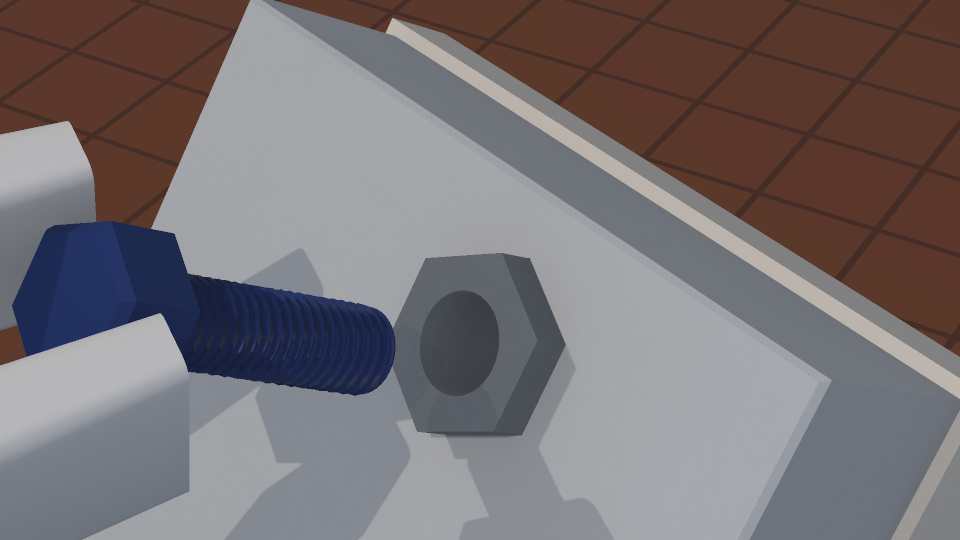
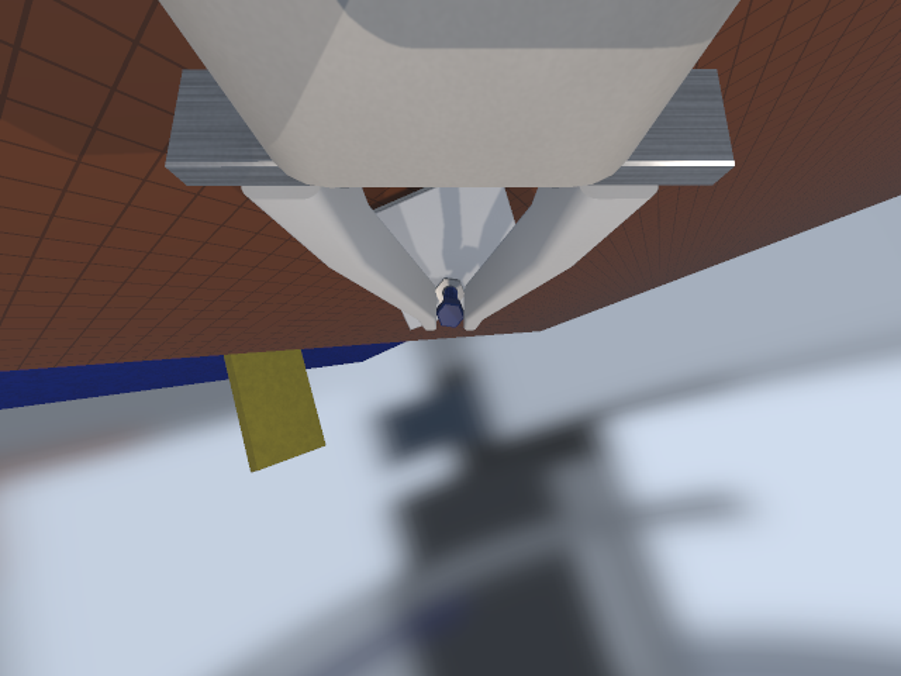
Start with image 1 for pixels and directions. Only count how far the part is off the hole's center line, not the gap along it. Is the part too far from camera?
Yes

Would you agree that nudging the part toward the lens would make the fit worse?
No

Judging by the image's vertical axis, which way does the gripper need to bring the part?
Up
